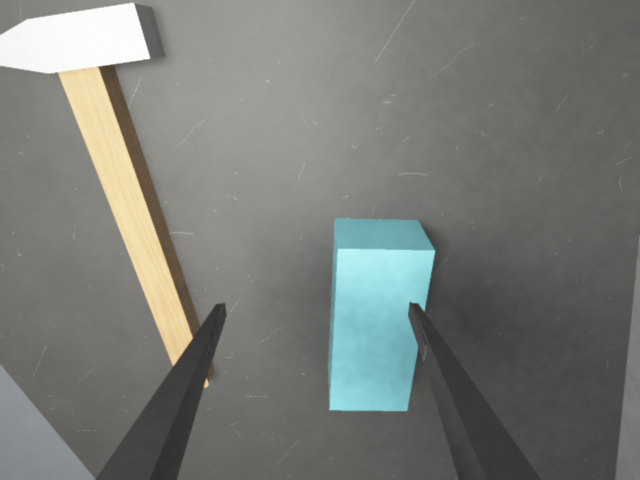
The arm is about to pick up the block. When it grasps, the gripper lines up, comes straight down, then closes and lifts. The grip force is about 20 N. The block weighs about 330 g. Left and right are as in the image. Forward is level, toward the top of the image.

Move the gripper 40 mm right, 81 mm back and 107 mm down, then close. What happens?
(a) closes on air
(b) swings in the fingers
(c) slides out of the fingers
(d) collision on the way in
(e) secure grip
e
